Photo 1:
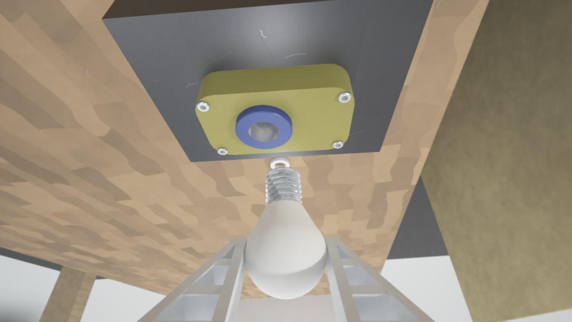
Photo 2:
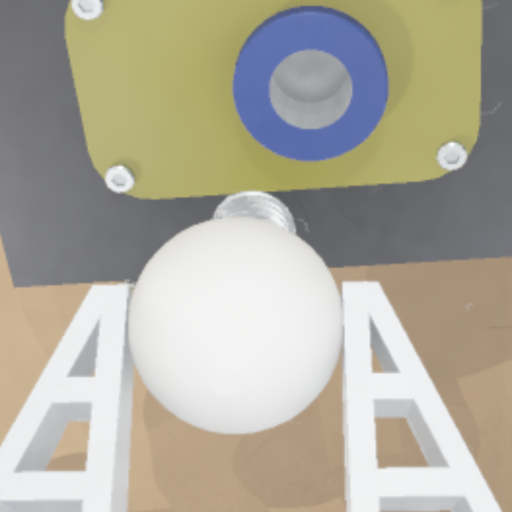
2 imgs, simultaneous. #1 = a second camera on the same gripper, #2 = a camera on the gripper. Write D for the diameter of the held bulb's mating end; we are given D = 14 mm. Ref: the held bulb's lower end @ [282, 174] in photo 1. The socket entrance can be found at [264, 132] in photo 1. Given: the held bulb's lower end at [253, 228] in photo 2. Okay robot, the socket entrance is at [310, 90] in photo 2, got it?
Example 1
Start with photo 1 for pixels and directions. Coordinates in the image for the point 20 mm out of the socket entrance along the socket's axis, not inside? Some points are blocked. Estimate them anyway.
[262, 165]

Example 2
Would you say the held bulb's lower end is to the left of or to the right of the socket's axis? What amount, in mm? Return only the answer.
Right, 9 mm

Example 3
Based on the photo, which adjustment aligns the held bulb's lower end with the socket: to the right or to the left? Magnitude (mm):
Left, 9 mm

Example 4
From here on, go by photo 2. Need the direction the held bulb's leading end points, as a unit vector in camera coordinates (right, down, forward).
[0.04, -0.42, 0.91]

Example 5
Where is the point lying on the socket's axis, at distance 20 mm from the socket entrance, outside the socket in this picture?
[311, 132]

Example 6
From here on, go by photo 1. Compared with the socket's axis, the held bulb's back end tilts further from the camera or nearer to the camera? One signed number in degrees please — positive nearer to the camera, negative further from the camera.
-4

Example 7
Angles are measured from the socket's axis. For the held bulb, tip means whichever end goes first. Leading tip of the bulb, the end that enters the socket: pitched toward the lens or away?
Toward the lens

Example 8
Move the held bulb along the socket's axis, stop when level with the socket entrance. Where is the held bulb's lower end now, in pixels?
[282, 116]

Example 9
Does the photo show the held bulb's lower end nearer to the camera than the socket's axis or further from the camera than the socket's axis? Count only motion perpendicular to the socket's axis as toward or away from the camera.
Nearer

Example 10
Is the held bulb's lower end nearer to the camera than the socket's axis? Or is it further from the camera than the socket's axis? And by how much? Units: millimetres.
Nearer, 12 mm

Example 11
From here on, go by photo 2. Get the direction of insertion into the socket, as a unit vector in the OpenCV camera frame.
[0.02, -0.49, 0.87]

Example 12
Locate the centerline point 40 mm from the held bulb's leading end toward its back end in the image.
[229, 361]

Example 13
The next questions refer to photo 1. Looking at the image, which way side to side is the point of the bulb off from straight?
Left

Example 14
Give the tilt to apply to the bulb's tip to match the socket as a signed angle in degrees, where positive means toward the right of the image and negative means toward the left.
+2°

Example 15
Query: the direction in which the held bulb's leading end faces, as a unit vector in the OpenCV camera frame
[-0.04, -0.86, 0.51]

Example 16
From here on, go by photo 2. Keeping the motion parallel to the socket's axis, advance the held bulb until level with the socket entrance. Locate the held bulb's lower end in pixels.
[262, 148]

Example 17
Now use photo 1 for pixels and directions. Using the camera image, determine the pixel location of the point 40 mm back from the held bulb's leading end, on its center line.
[287, 282]

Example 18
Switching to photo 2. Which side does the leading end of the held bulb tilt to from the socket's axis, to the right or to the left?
Right

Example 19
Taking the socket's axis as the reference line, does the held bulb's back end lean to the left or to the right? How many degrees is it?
Left, 2°

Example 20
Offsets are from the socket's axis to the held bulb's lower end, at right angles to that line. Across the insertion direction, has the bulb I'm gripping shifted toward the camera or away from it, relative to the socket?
It has shifted away from the camera.

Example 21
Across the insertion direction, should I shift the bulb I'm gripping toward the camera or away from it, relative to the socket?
I should shift it toward the camera.
